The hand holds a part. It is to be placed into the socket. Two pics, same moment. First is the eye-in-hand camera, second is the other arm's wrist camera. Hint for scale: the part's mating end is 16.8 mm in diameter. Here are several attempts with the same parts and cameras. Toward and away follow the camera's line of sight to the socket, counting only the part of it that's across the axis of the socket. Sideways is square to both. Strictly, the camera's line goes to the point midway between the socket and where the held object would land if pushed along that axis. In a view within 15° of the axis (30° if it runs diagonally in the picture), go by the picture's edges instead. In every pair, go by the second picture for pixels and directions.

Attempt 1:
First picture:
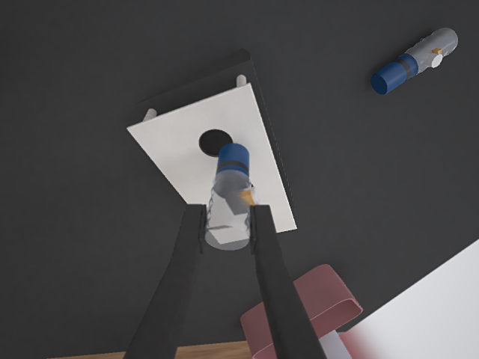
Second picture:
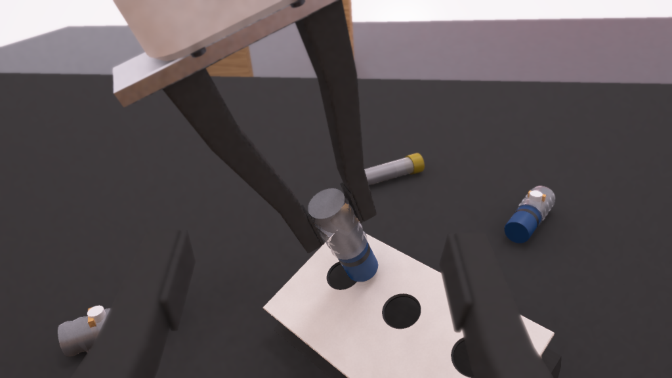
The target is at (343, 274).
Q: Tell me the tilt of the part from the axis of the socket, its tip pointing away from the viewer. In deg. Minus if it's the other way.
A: 0.3

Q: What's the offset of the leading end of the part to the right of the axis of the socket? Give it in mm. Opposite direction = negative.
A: 10.5

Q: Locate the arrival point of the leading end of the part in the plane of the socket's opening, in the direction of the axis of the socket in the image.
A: (364, 271)

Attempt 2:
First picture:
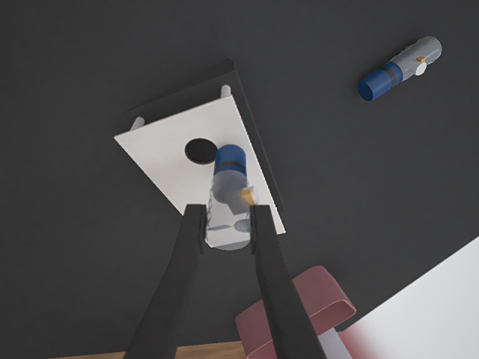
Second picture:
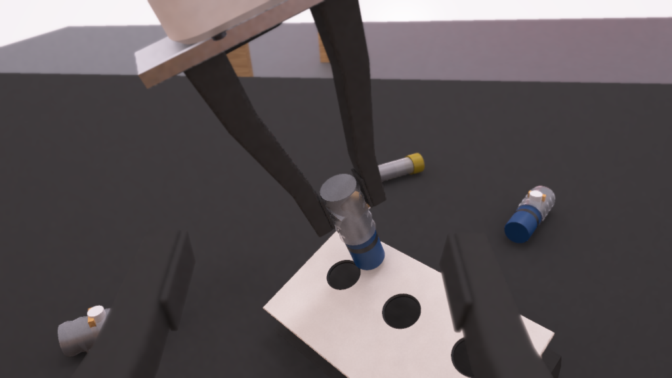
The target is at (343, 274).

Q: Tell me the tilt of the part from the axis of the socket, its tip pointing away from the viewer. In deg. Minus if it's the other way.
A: -1.6

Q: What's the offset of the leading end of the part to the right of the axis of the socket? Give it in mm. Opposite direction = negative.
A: 16.2

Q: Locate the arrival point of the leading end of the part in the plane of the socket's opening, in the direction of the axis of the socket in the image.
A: (370, 260)

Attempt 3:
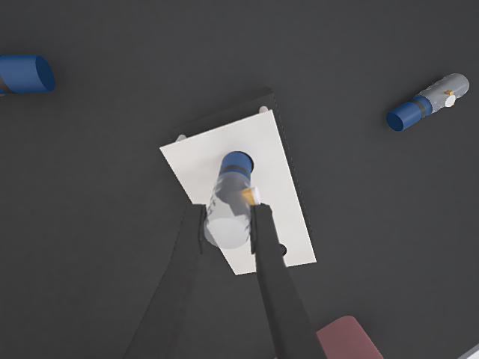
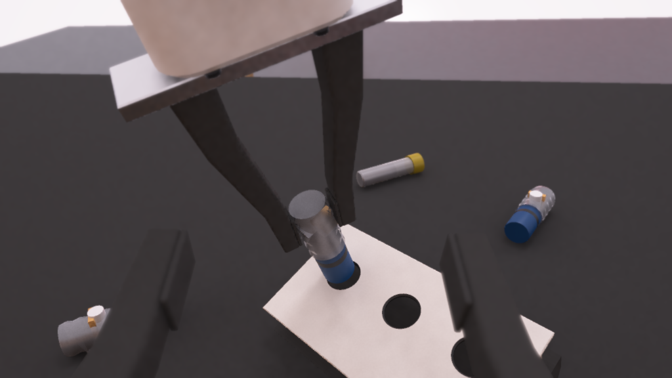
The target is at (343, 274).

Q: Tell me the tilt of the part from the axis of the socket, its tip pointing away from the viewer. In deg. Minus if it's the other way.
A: 1.0

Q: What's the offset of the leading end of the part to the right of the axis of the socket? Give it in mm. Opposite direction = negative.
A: -0.9

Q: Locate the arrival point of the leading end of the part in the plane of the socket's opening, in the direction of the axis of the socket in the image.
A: (340, 272)

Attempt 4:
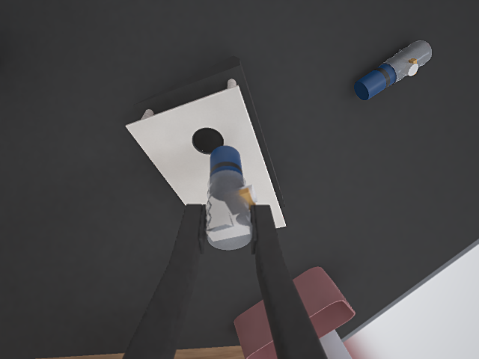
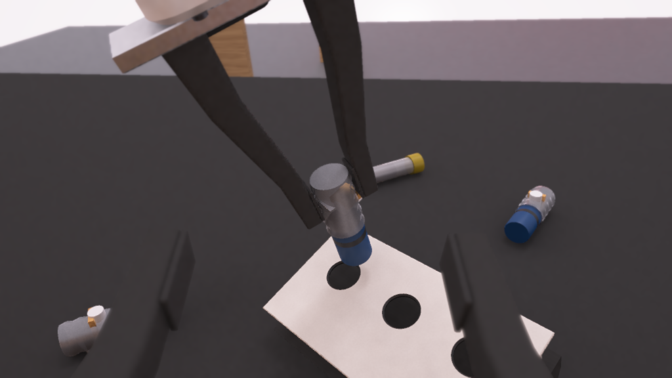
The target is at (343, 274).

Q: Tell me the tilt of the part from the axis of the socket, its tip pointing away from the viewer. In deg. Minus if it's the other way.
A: -1.4

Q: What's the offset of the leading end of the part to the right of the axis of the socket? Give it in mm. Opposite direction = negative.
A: 10.6

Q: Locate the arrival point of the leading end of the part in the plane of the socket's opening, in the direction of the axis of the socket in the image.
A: (362, 267)

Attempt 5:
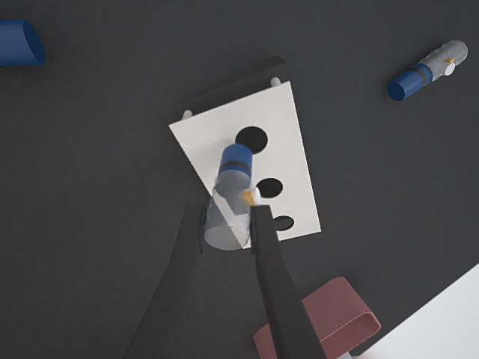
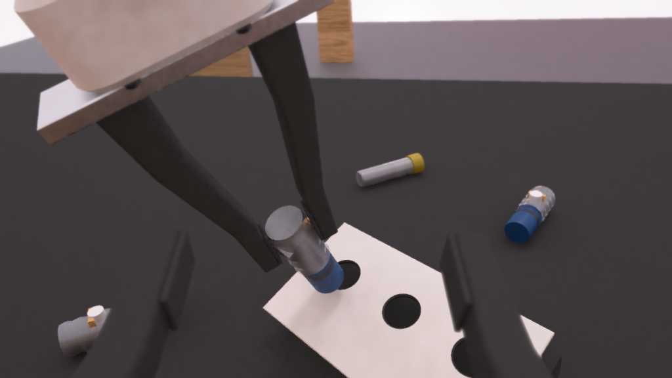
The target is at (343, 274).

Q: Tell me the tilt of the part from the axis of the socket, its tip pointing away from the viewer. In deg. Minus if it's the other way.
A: 4.7

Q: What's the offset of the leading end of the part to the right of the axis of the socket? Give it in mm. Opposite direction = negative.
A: -7.7

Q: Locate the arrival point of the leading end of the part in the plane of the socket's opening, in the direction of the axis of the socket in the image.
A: (333, 287)

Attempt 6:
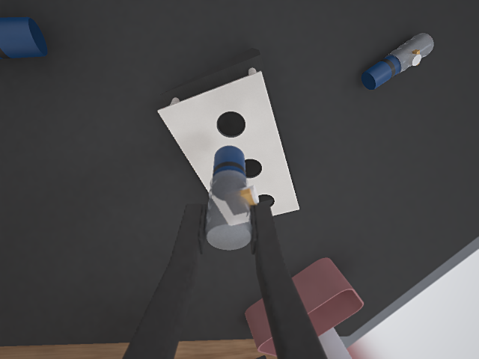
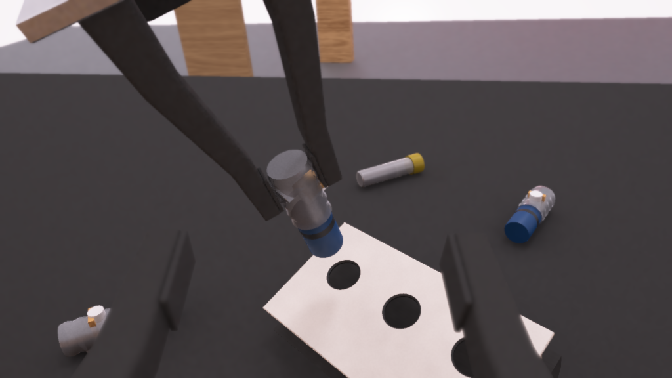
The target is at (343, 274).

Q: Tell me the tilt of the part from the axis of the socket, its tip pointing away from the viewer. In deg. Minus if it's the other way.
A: 0.1

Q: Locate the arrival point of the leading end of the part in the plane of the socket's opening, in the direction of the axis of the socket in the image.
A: (344, 279)
